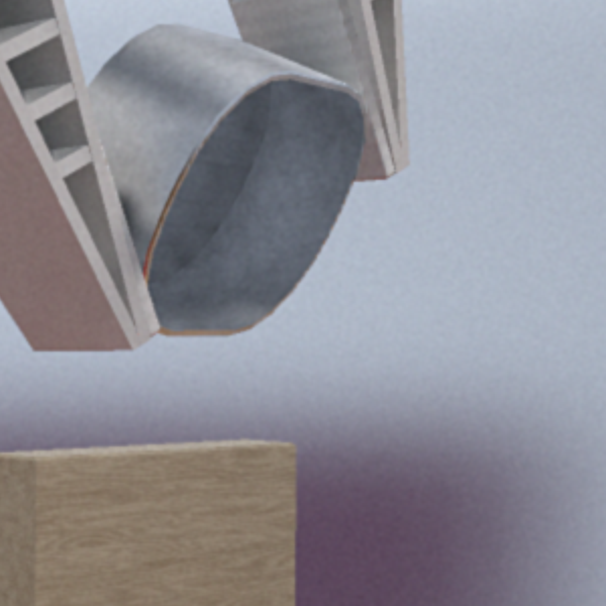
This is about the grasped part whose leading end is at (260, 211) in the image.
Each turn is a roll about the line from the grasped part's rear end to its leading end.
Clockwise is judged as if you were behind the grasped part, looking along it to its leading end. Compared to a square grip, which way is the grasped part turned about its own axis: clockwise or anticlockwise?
anticlockwise

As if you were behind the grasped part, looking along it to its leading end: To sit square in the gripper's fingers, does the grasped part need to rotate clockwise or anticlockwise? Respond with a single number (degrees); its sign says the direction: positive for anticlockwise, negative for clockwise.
-28

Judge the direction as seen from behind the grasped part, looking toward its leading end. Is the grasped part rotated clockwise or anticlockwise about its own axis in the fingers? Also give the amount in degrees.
28° anticlockwise

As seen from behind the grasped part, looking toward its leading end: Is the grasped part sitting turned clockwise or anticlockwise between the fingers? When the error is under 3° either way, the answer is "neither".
anticlockwise

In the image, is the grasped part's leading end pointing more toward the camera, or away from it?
toward
